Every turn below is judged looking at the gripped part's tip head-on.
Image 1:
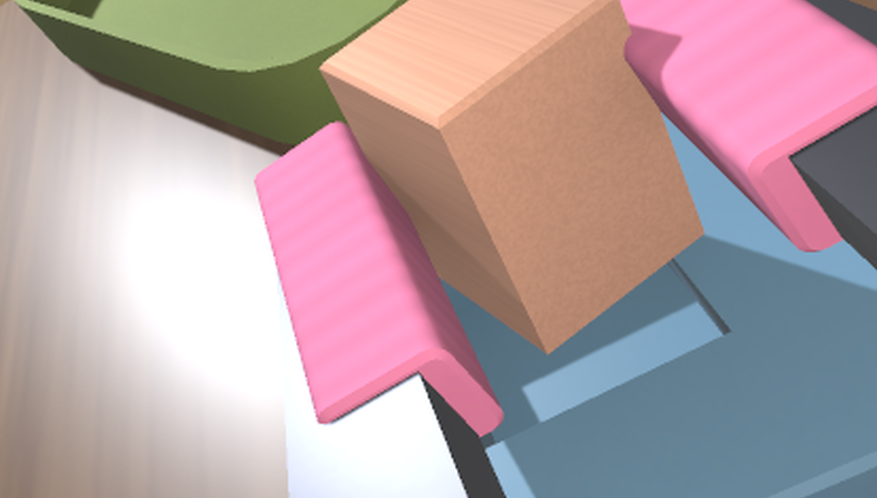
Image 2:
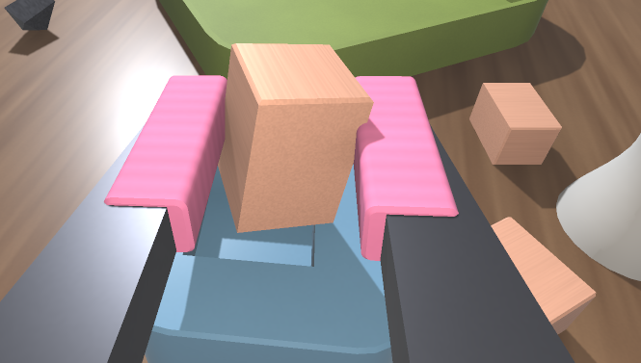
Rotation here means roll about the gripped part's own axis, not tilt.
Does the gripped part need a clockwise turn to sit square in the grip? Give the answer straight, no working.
No
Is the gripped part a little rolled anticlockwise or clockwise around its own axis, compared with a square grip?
Clockwise
